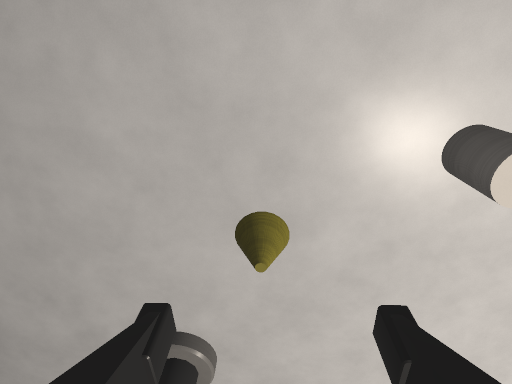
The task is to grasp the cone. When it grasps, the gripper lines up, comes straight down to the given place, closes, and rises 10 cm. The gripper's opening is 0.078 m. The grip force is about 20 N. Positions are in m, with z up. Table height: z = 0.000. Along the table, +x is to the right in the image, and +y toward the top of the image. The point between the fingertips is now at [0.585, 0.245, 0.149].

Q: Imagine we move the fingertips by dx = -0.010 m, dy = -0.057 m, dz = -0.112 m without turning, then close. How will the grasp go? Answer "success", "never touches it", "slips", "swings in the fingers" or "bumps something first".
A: success

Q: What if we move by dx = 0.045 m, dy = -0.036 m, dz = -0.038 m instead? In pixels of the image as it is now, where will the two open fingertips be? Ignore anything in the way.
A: [281, 310] and [423, 311]

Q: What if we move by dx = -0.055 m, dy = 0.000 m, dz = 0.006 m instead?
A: [28, 324] and [228, 327]

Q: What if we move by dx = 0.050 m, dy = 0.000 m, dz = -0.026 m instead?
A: [294, 276] and [465, 276]

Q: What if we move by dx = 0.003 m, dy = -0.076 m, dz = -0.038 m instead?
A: [212, 353] and [336, 355]

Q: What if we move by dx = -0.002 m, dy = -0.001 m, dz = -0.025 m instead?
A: [187, 275] and [352, 276]

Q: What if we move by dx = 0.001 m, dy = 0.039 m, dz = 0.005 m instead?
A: [158, 242] and [407, 241]
